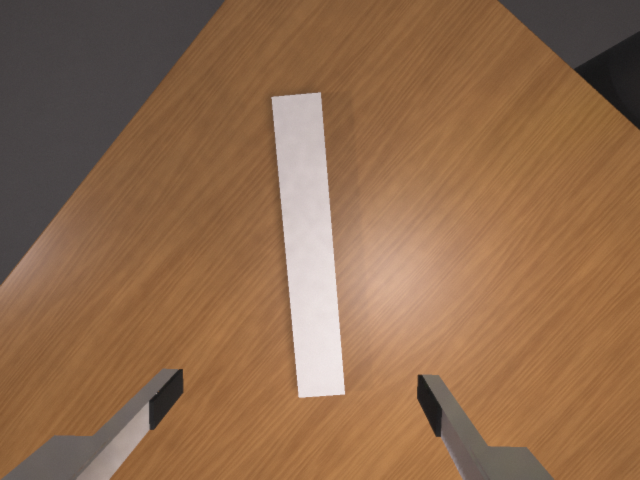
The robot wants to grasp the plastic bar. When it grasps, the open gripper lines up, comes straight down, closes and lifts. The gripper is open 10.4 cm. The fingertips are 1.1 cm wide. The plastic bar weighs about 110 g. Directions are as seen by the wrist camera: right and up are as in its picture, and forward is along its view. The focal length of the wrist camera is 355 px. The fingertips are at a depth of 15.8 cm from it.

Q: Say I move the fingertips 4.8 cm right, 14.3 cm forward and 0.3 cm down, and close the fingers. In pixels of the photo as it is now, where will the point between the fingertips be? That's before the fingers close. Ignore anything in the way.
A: [365, 318]

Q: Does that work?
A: No.

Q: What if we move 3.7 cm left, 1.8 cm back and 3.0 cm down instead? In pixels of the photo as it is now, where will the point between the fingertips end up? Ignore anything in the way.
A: [202, 477]

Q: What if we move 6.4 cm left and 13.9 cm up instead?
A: [155, 70]

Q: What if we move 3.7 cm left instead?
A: [217, 383]

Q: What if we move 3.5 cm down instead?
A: [299, 461]

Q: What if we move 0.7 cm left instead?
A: [284, 383]

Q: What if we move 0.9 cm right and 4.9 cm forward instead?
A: [319, 349]

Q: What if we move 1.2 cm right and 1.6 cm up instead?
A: [327, 346]

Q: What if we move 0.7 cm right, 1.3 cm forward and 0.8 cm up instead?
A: [315, 355]
